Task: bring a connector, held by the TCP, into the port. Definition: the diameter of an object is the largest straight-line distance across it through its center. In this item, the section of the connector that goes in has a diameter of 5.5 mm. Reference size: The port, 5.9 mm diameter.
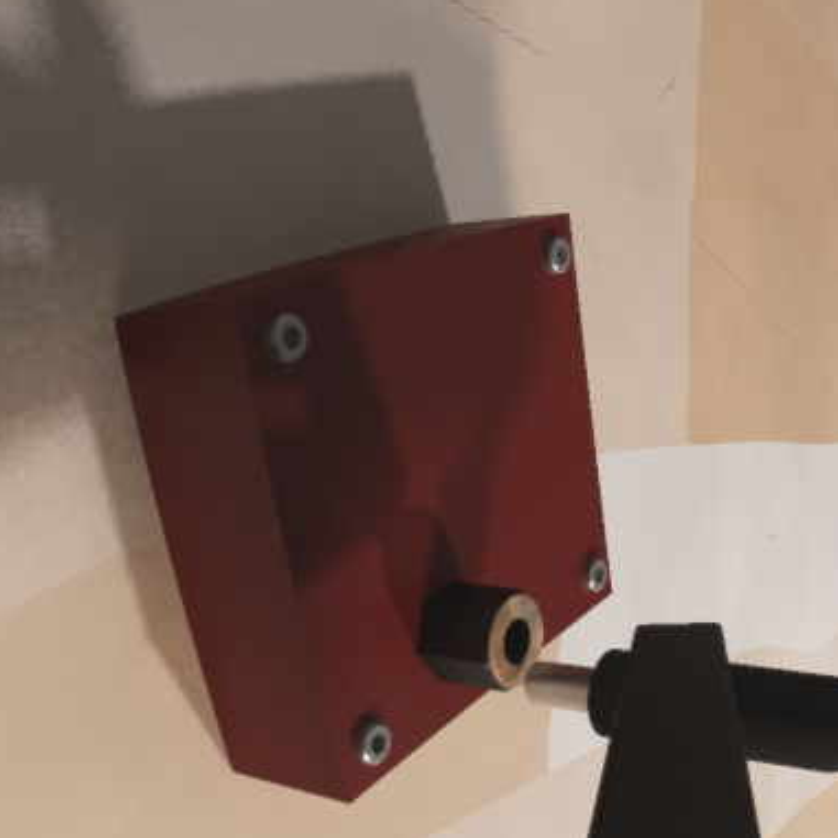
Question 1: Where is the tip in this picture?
(532, 682)
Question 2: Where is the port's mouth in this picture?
(516, 641)
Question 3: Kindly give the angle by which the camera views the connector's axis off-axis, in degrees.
57°
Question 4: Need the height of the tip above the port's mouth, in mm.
2.1 mm
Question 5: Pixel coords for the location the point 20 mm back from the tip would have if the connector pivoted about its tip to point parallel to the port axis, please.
(677, 706)
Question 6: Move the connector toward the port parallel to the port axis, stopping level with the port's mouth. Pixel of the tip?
(518, 679)
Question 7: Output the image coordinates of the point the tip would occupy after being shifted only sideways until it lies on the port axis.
(531, 643)
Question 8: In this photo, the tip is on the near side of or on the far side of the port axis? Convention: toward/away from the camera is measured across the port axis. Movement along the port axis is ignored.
Far side
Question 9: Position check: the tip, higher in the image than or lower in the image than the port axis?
Lower
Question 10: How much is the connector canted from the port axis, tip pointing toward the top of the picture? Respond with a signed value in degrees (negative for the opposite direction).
-1
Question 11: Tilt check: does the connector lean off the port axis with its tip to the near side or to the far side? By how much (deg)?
0°
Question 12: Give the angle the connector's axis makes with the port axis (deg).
1°
